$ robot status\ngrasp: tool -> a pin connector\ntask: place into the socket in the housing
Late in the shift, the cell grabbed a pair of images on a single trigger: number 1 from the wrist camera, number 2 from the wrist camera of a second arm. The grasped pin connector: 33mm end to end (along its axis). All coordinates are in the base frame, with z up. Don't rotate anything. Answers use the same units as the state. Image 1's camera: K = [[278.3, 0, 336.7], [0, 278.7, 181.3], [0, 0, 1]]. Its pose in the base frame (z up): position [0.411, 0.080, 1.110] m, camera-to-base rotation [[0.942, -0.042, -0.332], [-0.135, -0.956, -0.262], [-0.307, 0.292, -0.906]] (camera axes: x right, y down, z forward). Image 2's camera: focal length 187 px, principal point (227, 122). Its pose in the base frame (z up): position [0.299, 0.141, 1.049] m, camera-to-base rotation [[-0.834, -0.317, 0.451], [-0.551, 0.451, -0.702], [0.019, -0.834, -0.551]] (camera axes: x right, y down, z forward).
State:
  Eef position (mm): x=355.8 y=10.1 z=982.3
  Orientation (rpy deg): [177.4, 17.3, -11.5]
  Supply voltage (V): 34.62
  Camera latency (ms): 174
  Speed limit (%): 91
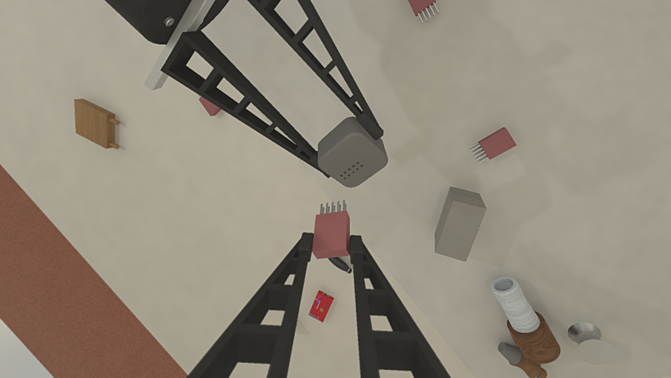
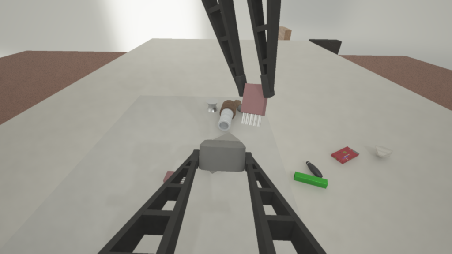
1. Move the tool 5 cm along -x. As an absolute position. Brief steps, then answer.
Now at x=355.8 y=10.1 z=982.3
Move by x=-50.0 y=0.0 z=0.0
x: 355.8 - 50.0 = 305.8
y: 10.1 + 0.0 = 10.1
z: 982.3 + 0.0 = 982.3
Answer: x=305.8 y=10.1 z=982.3
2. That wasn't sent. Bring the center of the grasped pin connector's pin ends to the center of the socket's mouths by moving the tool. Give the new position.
x=366.1 y=27.3 z=970.8
